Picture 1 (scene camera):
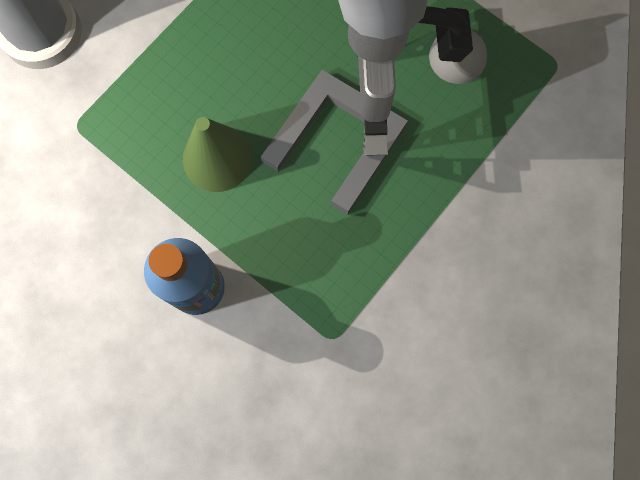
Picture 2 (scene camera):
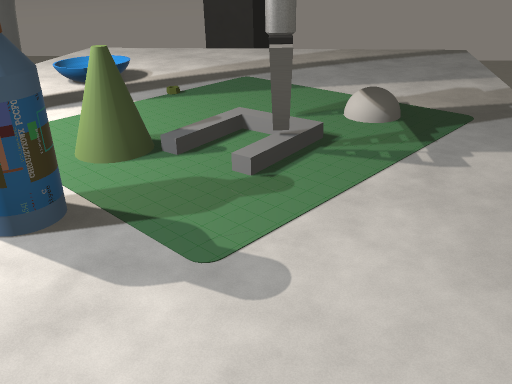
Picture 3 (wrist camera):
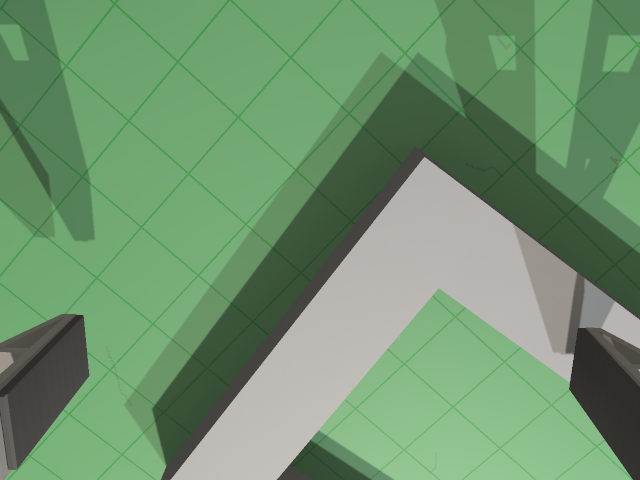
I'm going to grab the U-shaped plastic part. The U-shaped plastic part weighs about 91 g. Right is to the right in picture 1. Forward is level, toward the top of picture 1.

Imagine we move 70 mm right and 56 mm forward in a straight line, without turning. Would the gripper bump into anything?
No
